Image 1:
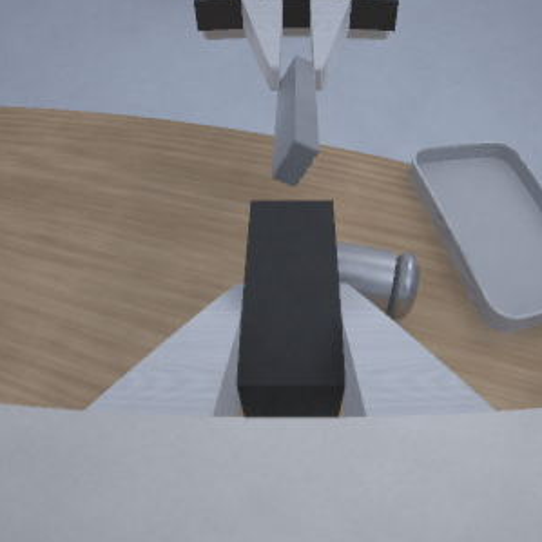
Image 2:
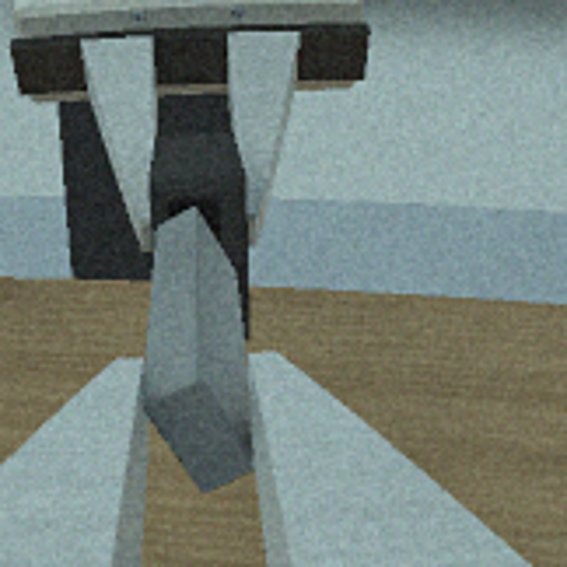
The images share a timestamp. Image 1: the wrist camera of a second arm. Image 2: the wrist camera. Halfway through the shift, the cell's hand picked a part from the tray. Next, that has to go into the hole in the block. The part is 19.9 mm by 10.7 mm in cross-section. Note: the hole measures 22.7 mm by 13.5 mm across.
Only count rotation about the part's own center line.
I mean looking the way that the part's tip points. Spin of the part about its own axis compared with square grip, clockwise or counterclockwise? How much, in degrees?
counterclockwise, 28°
